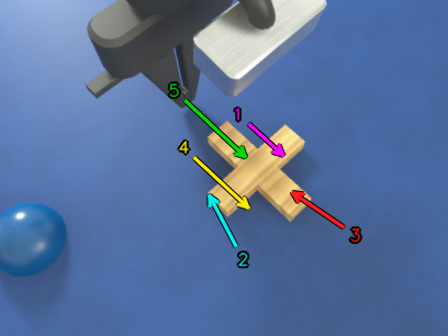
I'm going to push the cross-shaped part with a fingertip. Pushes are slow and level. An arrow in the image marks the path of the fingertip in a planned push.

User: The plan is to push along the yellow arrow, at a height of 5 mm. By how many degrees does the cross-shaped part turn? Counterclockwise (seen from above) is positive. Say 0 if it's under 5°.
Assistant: 35
